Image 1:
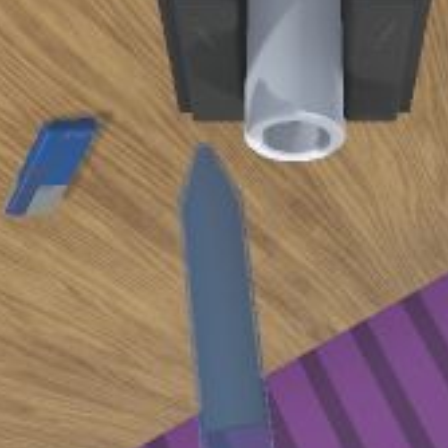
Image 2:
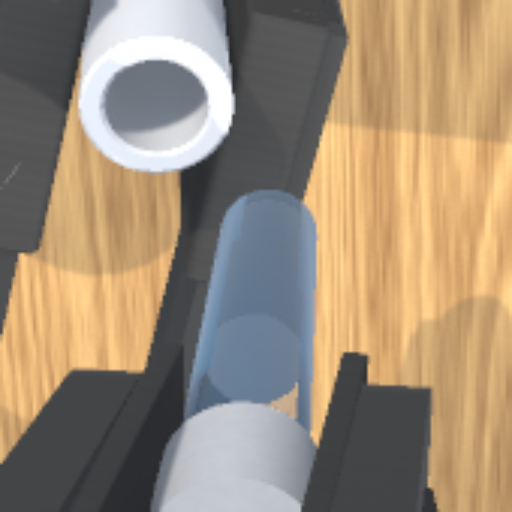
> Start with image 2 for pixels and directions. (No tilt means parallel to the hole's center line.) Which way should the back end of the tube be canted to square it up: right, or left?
It should be canted right.
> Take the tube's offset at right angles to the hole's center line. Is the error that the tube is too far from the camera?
Yes
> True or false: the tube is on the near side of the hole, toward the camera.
False
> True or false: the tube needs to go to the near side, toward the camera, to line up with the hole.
True
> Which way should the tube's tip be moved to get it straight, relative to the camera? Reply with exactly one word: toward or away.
toward
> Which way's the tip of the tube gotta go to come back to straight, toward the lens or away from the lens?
Toward
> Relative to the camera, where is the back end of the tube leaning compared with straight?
Toward the camera
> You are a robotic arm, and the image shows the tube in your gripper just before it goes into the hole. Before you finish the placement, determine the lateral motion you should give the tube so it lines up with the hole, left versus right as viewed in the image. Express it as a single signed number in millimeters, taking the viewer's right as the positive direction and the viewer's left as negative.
-9.5 mm
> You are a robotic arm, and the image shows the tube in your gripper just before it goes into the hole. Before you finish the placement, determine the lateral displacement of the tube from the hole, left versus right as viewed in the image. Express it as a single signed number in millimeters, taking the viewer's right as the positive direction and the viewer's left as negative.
+9.5 mm
